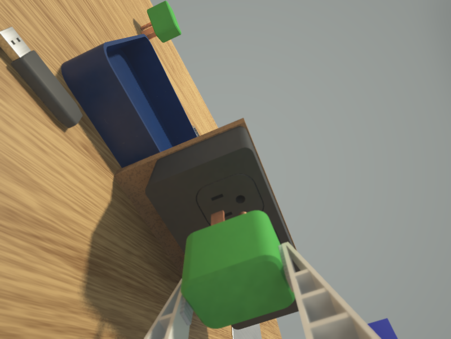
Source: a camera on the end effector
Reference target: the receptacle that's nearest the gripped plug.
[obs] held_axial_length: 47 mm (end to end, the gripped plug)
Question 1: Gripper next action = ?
It's lined up and straight, so slide it straight in.

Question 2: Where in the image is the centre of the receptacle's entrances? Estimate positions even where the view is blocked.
[230, 203]

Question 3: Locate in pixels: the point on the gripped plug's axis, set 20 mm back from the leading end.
[234, 246]

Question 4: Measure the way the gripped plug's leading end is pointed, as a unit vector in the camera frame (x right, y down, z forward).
[-0.05, -0.47, 0.88]

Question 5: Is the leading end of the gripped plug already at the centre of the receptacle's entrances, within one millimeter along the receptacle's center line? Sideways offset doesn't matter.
no

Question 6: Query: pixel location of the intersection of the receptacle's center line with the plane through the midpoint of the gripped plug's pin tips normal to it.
[231, 219]

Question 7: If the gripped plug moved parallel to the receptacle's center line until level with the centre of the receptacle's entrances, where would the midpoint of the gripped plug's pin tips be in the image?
[230, 203]

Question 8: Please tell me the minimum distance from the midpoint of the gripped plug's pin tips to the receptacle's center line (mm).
0.1 mm
